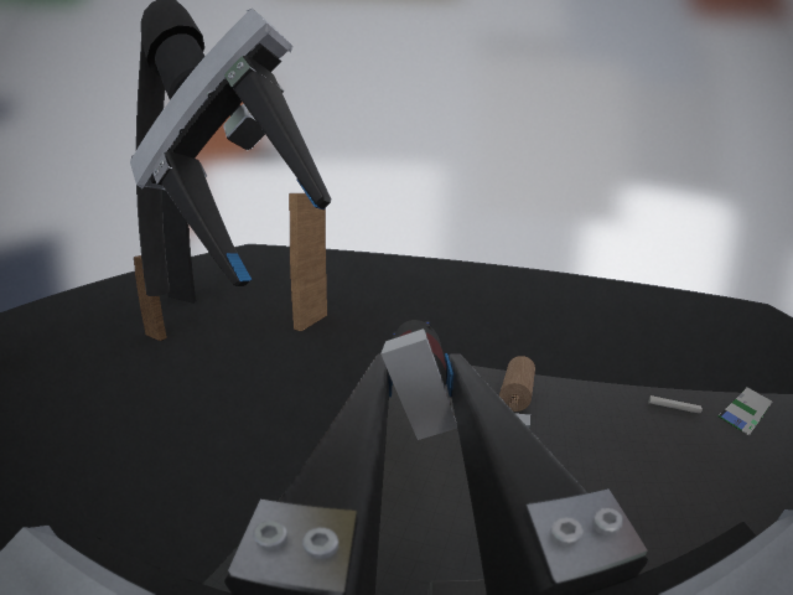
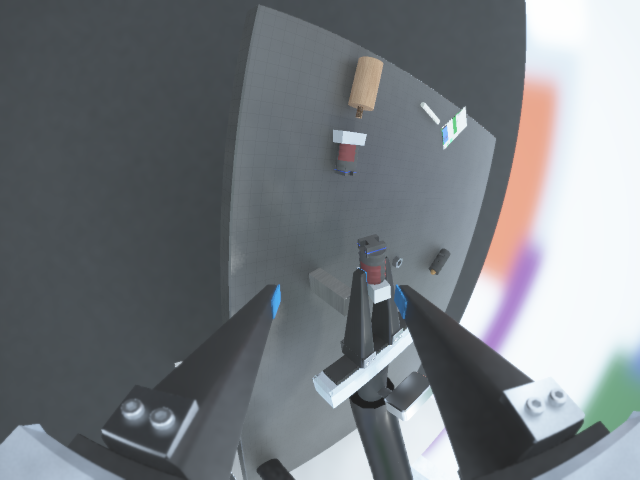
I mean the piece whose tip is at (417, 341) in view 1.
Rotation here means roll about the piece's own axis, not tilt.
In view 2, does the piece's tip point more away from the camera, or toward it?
Toward
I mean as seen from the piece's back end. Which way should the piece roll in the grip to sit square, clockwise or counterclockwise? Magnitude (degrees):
Clockwise, 20°
